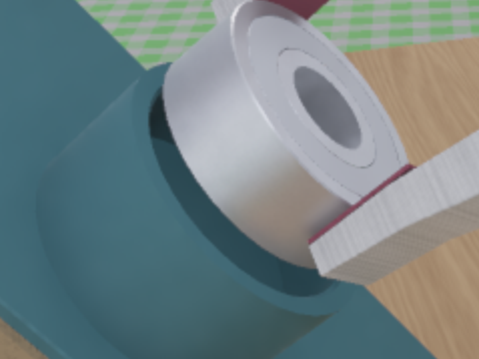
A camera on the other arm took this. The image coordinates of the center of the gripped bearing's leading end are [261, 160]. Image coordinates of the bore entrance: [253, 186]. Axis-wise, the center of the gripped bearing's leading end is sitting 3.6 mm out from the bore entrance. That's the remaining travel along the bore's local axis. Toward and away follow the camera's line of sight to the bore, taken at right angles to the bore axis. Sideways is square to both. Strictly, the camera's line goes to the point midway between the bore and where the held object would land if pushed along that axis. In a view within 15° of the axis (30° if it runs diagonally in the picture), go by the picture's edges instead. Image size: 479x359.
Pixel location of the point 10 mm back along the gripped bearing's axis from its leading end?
[302, 127]
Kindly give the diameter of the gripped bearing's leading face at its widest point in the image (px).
256
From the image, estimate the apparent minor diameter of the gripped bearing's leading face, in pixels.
115
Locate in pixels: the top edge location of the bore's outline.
[169, 86]
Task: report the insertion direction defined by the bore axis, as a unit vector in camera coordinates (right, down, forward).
[-0.74, 0.51, 0.44]
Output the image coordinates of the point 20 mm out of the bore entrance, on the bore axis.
[335, 119]
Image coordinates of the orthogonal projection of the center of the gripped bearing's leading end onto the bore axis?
[267, 174]
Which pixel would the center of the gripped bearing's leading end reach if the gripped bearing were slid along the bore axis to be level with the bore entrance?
[247, 171]
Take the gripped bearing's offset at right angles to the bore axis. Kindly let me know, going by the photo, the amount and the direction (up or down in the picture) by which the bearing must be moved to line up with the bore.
Down, 2.6 mm
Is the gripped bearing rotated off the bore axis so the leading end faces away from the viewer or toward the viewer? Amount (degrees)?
1° toward
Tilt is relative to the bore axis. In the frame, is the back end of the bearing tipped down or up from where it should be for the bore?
down
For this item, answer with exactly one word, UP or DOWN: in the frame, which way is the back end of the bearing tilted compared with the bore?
DOWN
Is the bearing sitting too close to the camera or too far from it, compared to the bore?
Too far
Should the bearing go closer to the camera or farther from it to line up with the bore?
Closer
